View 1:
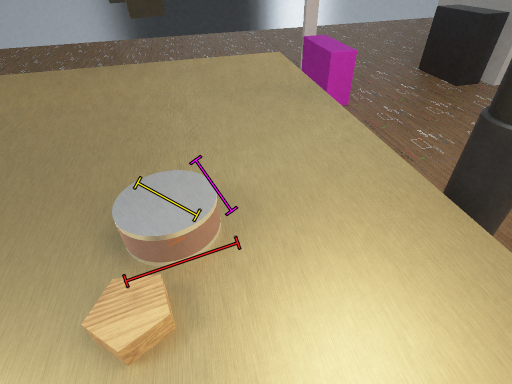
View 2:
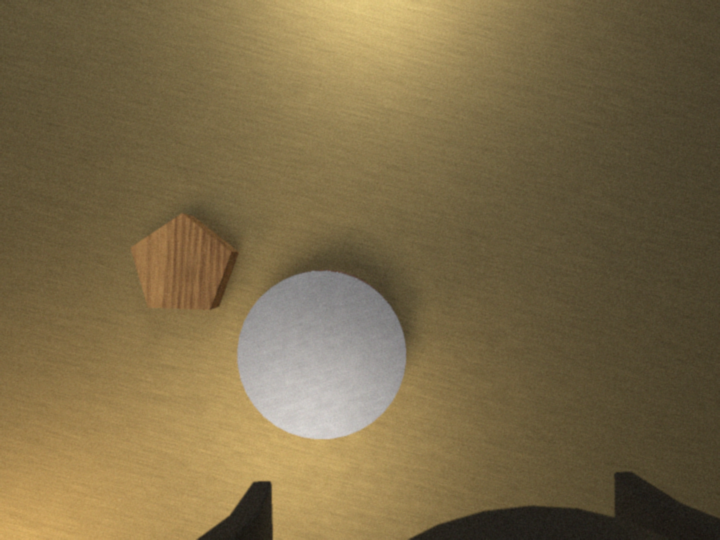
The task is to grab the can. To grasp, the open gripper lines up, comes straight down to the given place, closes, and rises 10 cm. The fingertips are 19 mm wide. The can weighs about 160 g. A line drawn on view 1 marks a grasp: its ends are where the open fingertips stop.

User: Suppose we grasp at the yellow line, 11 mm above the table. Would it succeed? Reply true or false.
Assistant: false
